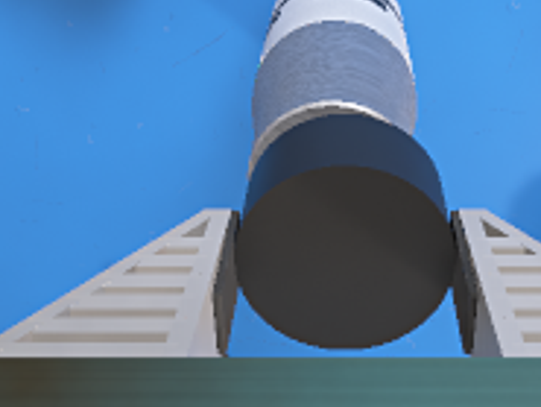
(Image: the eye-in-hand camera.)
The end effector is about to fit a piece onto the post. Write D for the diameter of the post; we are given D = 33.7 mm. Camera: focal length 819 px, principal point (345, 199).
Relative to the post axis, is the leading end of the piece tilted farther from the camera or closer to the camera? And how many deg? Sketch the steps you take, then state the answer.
Leading end at (345, 203)
20 mm back along its center line: (345, 262)
If it were straight, that would be at (345, 262)
The difference has a component of 0.0 px farther from the camera
At about 4.96 px/mm, that's 0.0 / 4.96 = 0.0 mm
Its back end leans asin(0.0 / 20) = 0° that way
=> 0 degrees
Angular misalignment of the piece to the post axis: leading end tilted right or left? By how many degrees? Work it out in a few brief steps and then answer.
Leading end at (345, 203)
20 mm back along its center line: (345, 262)
If it were straight, that would be at (345, 262)
The difference has a component of 0.0 px left
At about 5.94 px/mm, that's 0.0 / 5.94 = 0.0 mm
Its back end leans asin(0.0 / 20) = 0° that way
=> 0 degrees
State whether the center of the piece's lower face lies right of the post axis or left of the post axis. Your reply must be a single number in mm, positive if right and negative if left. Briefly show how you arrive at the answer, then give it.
Leading end at (345, 203), post at (332, 181)
Gap along the axis ≈ 8.1 mm
Pushed straight on, it lands at (345, 183)
Its miss has a component of 12.8 px right
Scale that way ≈ 5.05 px/mm
Offset = 12.8 / 5.05 = 2.5 mm
=> 2.5
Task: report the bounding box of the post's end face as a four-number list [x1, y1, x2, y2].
[250, 105, 413, 249]
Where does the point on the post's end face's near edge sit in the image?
(333, 105)
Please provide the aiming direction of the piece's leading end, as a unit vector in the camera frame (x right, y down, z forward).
[0.00, -0.49, 0.87]
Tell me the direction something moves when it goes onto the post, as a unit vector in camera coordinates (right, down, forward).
[0.00, -0.49, 0.87]
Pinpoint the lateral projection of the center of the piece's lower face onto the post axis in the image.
(331, 201)
